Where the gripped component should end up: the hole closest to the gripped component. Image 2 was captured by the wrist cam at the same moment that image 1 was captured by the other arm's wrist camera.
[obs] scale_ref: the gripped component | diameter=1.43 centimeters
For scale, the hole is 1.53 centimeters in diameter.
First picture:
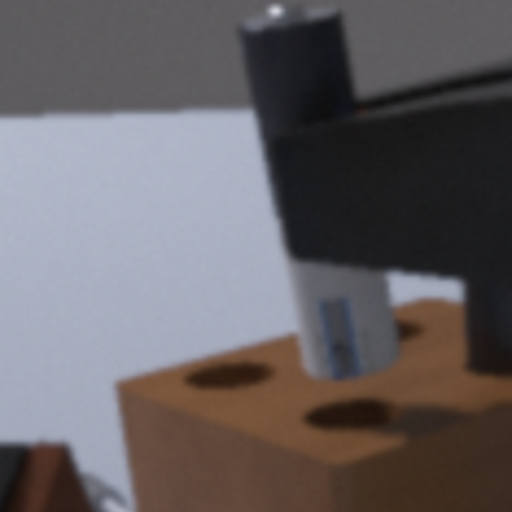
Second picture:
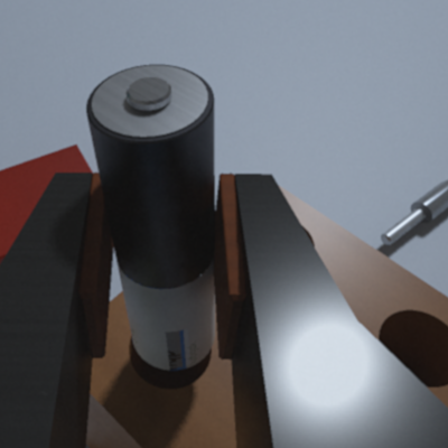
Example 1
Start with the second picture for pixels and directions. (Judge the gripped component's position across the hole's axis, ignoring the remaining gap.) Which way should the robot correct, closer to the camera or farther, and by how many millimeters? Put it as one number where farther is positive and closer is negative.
+1 mm
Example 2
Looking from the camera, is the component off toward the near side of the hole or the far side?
Near side
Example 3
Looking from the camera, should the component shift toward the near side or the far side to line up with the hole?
Far side
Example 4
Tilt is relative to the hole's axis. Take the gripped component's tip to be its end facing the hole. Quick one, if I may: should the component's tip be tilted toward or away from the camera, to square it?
Away
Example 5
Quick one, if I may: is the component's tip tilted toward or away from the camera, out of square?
Toward
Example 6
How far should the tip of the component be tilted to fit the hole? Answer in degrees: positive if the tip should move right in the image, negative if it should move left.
-4°
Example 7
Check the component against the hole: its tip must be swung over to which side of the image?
Left
